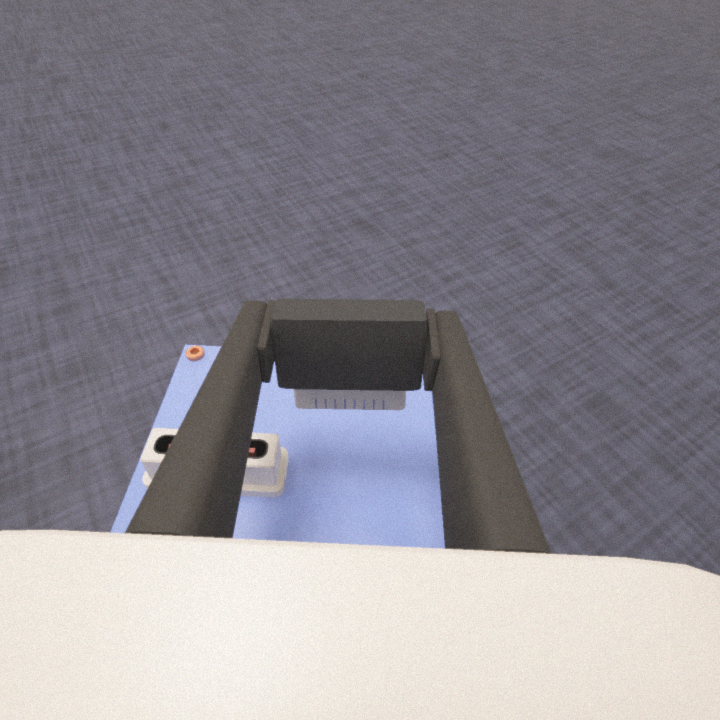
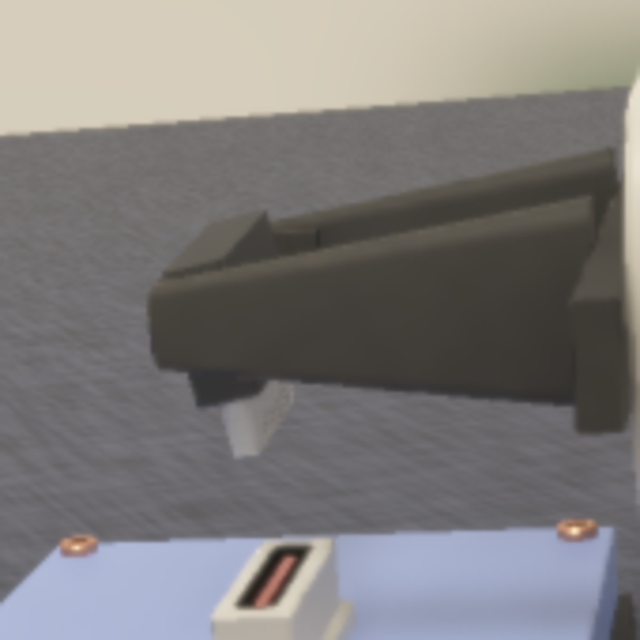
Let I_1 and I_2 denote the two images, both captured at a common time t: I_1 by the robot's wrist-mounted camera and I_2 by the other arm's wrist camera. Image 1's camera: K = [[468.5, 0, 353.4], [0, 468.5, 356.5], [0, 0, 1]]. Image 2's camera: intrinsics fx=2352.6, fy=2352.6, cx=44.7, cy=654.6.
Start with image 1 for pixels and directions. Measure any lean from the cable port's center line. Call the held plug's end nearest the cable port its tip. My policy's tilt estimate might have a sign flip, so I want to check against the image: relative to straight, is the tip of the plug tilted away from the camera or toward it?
The tip is tilted toward the camera.

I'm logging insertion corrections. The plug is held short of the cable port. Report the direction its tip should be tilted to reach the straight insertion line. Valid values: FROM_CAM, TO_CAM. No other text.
FROM_CAM
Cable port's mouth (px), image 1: (211, 446)
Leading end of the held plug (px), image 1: (350, 404)
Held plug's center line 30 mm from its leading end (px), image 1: (349, 310)
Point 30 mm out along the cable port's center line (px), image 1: (188, 375)
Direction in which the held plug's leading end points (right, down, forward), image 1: [0.00, 0.80, 0.60]
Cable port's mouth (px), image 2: (275, 575)
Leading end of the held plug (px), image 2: (265, 428)
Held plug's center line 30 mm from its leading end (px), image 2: (216, 241)
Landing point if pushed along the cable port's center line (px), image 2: (272, 505)
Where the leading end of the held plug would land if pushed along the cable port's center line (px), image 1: (348, 430)
